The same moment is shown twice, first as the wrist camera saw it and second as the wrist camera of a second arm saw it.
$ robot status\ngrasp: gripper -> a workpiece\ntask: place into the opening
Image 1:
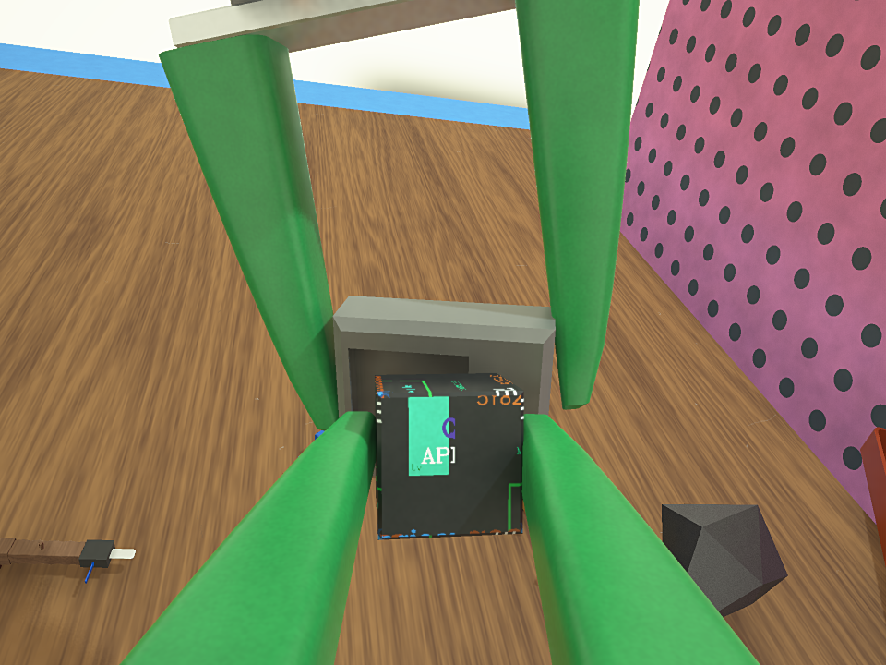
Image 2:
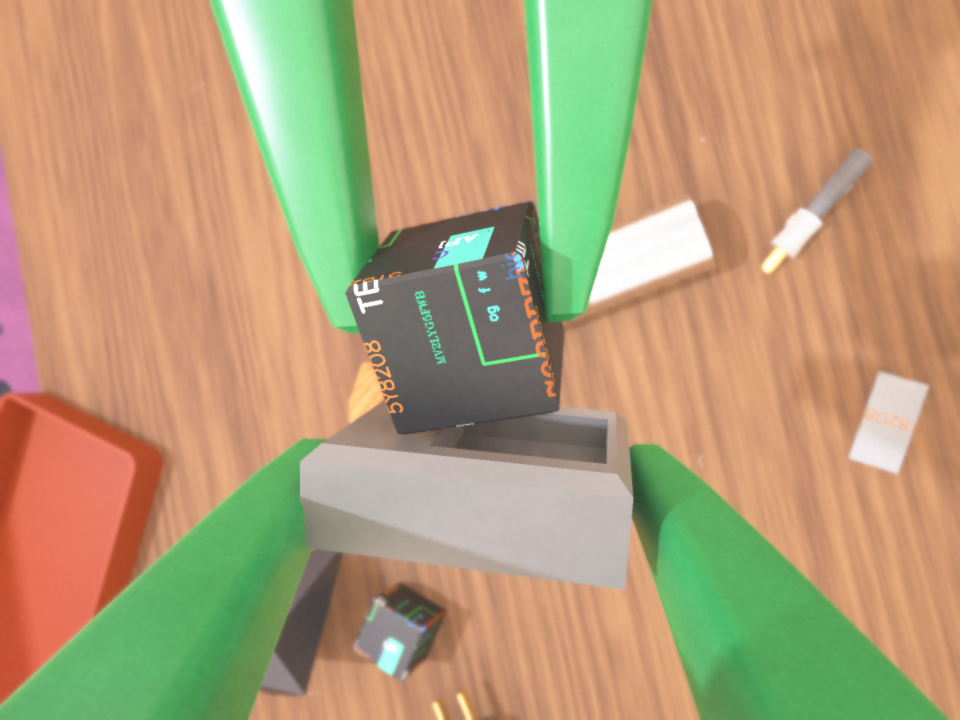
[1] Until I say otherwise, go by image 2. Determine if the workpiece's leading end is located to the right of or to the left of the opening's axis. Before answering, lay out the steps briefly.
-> Leading end at (487, 383), opening at (526, 431)
Gap along the axis ≈ 7.2 mm
Pushed straight in, it lands at (485, 424)
Its miss has a component of 41.2 px to the left
Scale that way ≈ 5.86 px/mm
Offset = 41.2 / 5.86 = 7.0 mm
Answer: left
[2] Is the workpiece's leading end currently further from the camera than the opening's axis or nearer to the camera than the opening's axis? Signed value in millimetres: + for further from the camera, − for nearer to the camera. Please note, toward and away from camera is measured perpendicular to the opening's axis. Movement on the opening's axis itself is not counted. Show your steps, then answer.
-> Image 2: leading end at (487, 383), opening at (526, 431)
Image 1: leading end at (436, 433), opening at (408, 406)
Let g be the gap along the axis, d the offset away from image 2's camera, and s the offset to the right in image 2
s ≈ -7.0 mm
In image 2 it looks 7.7 mm out along the axis: 0.96 g + 0.27 d + 0.01 s = 7.7
In image 1 it looks 3.4 mm out along the axis: 0.52 g + 0.77 d + 0.38 s = 3.4
Solving: g = 7.3 mm, d = 3.0 mm
Answer: 3.0
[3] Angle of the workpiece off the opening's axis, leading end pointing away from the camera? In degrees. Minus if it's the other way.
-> 18
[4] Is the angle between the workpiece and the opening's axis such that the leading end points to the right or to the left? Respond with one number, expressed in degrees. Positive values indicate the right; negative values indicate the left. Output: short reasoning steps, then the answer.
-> Leading end at (487, 383)
20 mm back along its center line: (456, 276)
If it were straight, that would be at (493, 266)
The difference has a component of 34.9 px to the left
At about 6.14 px/mm, that's 34.9 / 6.14 = 5.7 mm
Its rear end leans asin(5.7 / 20) = 17° that way, so its leading end points to the right
Answer: 17
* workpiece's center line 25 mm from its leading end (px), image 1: (451, 464)
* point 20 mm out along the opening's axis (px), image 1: (389, 455)
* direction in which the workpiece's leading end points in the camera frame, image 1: [-0.12, -0.07, 0.99]
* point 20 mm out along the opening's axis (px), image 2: (533, 313)
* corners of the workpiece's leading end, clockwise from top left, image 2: (433, 360), (561, 338), (555, 412), (403, 434)
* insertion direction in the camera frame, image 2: [-0.05, 0.98, 0.18]
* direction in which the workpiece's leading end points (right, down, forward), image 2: [0.25, 0.86, 0.43]
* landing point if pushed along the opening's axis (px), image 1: (440, 417)
